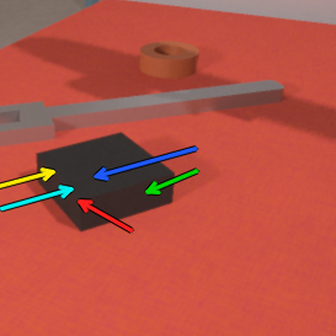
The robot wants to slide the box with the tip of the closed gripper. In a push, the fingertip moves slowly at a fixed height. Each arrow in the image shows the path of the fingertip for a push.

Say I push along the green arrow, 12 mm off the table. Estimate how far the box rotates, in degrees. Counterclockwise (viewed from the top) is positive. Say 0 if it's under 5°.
-22
